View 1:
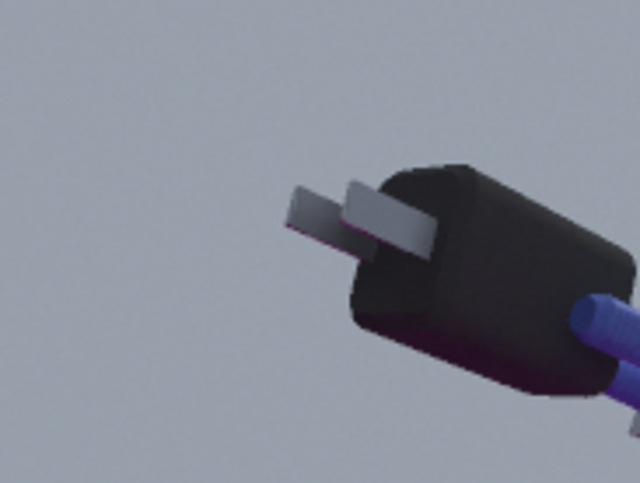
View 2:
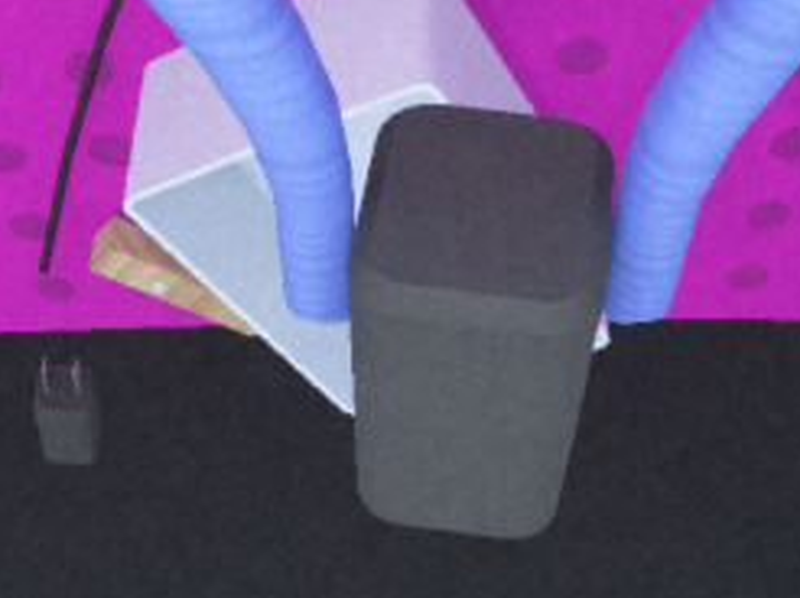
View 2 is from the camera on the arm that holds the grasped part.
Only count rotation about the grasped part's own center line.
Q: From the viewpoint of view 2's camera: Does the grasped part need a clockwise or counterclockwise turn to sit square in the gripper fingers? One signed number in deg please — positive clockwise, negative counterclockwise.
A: -9.3

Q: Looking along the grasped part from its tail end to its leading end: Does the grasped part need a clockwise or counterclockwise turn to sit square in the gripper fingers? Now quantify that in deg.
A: Counterclockwise, 9.3°

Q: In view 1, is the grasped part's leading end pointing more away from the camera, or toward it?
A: Toward
